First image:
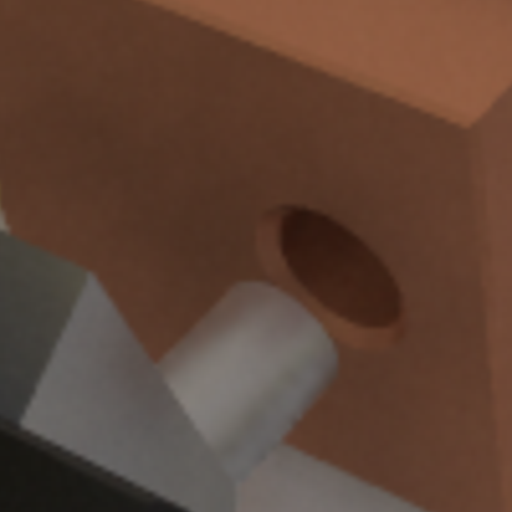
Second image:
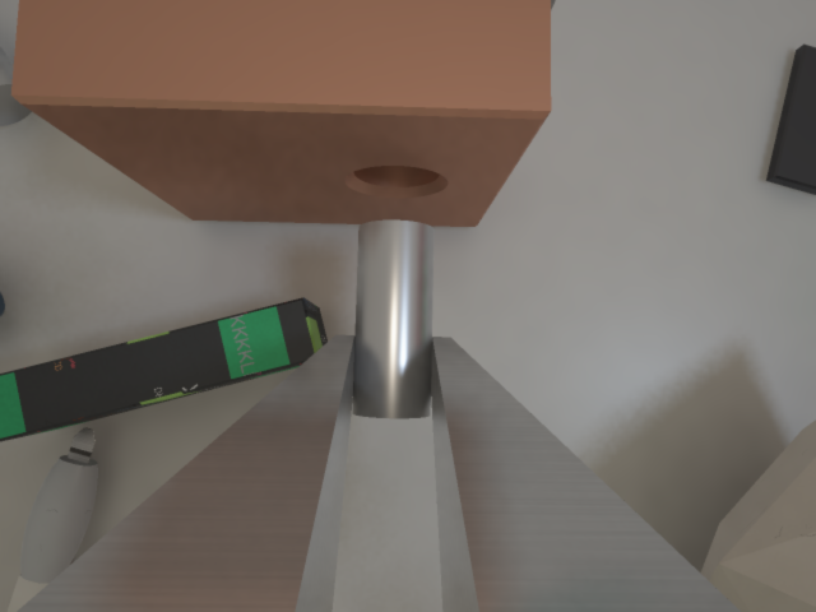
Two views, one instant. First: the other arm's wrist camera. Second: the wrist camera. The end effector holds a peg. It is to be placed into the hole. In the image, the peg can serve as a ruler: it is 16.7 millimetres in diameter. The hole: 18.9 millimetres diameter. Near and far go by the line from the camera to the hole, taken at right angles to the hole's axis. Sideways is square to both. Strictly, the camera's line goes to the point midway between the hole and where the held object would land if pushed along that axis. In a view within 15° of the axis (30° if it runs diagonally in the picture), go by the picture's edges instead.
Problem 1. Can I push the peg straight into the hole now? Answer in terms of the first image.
Yes. It's lined up and straight, so guide it straight in.

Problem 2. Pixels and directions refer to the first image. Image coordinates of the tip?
(283, 334)

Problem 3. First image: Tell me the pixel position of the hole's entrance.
(330, 279)

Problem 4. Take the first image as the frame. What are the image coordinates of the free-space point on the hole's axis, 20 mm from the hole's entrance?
(233, 384)

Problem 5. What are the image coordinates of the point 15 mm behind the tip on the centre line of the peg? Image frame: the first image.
(207, 415)

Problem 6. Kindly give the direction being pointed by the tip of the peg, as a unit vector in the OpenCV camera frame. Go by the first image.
[0.55, -0.68, 0.50]

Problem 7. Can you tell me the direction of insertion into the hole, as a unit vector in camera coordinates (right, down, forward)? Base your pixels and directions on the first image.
[0.54, -0.68, 0.50]

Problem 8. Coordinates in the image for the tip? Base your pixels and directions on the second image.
(396, 229)

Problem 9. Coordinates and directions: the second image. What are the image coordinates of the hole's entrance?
(396, 183)

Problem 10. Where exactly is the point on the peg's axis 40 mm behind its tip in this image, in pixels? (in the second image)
(391, 412)

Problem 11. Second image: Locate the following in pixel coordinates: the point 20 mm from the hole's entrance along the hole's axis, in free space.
(394, 272)

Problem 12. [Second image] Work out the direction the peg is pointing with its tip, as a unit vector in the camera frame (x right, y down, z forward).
[0.03, -1.00, 0.09]

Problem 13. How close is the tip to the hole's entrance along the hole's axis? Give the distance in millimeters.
10.3 mm

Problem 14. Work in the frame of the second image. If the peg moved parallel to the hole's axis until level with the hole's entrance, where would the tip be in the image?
(397, 183)

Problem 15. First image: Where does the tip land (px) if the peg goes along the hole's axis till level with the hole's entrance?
(332, 281)

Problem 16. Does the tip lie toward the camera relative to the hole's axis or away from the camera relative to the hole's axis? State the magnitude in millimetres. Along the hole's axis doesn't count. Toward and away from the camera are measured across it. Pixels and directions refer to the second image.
away, 0.2 mm

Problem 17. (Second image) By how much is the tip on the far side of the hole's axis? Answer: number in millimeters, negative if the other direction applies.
+0.2

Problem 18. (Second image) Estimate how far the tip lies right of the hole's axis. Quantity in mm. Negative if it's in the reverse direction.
+0.3
